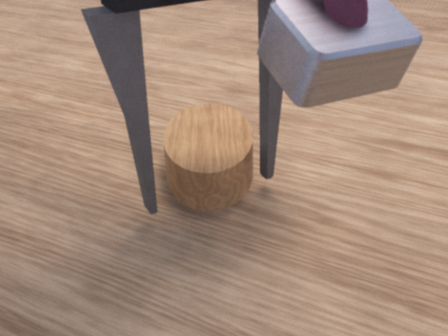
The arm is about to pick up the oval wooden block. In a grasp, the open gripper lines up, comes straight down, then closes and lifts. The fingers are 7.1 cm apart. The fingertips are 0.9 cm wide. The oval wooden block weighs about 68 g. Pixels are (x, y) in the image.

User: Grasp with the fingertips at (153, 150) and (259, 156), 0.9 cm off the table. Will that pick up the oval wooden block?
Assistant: Yes.
